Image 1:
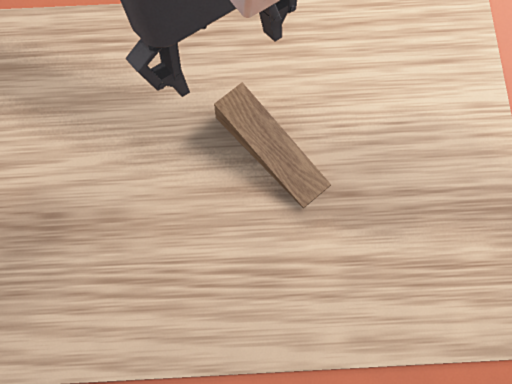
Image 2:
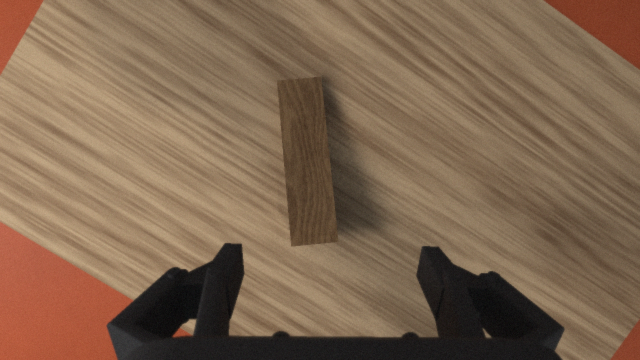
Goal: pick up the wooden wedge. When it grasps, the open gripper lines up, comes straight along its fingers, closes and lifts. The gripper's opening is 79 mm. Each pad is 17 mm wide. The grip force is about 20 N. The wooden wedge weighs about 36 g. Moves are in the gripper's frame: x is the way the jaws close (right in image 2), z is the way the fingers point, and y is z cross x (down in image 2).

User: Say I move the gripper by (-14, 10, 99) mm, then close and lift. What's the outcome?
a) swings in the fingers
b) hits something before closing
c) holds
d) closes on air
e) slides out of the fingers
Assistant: c
